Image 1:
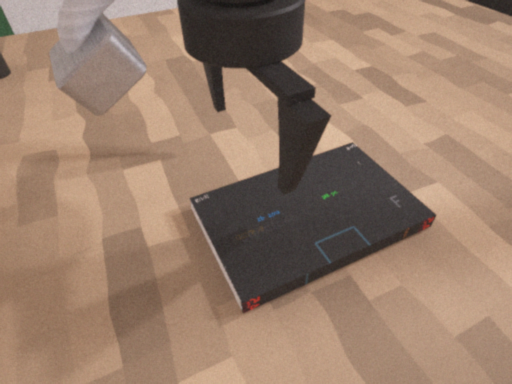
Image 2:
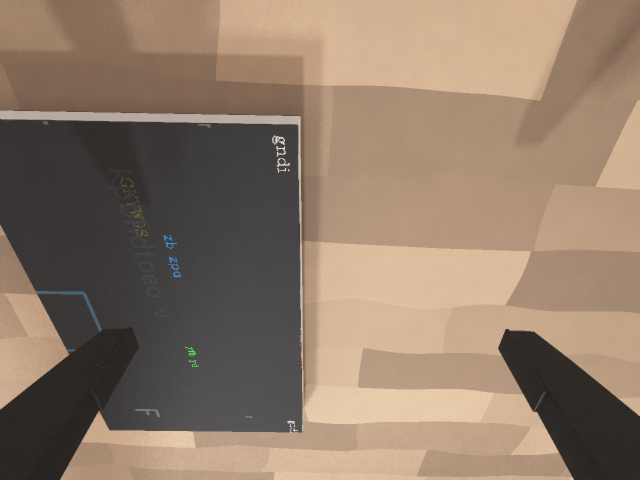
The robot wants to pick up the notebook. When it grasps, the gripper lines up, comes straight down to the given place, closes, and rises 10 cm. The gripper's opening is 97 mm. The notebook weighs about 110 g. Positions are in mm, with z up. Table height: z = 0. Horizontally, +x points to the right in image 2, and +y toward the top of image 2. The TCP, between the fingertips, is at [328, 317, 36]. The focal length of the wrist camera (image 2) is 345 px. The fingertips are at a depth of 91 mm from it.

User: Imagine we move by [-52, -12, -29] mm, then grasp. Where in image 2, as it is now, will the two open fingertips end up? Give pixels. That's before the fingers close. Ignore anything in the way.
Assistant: [37, 297] and [309, 299]

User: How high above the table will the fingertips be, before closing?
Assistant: 7 mm

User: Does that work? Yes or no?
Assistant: Yes
